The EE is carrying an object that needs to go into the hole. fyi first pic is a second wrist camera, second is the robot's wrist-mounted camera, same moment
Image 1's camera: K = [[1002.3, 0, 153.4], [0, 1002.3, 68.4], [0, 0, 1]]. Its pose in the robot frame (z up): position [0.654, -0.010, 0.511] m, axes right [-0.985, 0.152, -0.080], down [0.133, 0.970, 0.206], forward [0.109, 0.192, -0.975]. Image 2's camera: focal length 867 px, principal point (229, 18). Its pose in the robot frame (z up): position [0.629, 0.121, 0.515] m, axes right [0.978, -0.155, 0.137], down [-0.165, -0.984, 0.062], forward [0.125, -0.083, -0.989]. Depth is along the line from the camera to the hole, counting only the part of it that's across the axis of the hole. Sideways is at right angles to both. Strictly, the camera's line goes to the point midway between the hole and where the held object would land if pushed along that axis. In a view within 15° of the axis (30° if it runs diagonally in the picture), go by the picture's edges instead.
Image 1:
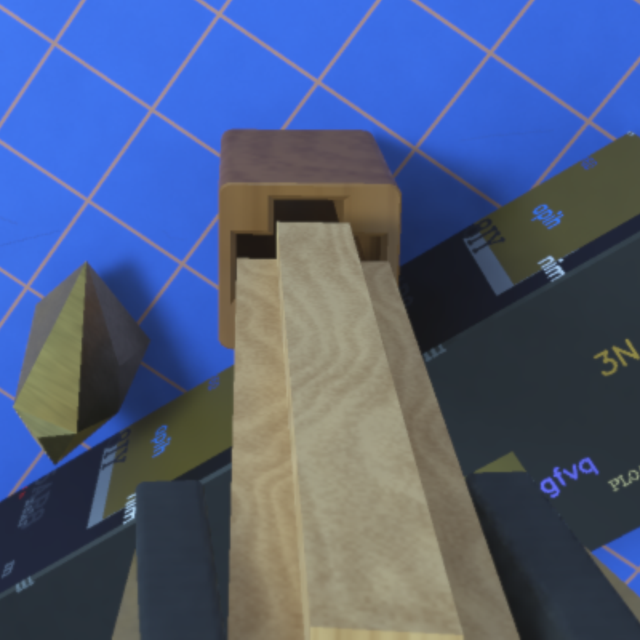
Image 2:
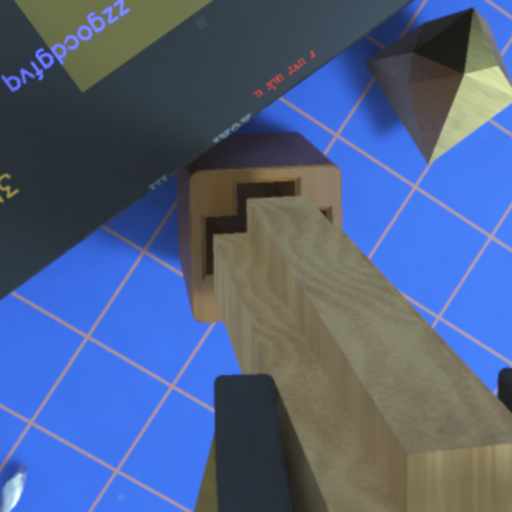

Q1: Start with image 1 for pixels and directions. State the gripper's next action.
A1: It's lined up and straight, so push it straight in.

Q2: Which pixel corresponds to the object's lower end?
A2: (311, 293)

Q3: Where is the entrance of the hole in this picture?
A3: (308, 269)

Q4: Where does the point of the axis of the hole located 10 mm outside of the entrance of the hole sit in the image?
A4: (312, 294)

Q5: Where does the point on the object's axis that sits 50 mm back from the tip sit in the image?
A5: (339, 480)

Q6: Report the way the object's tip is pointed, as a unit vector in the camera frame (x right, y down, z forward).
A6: [0.09, -0.21, 0.97]

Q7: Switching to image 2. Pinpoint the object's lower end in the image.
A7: (277, 260)

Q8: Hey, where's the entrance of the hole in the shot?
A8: (267, 244)

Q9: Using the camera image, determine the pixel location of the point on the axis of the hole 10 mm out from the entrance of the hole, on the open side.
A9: (277, 260)

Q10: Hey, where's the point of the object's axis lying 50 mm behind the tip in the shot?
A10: (353, 385)

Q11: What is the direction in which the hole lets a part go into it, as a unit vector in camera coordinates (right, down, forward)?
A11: [-0.14, -0.06, 0.99]

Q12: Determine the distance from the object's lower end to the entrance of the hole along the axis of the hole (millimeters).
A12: 9.7 mm

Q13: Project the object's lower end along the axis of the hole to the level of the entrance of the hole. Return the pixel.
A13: (268, 244)

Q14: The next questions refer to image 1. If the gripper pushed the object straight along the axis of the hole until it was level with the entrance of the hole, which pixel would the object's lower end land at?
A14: (307, 269)

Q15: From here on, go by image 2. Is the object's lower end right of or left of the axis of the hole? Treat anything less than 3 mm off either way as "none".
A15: none
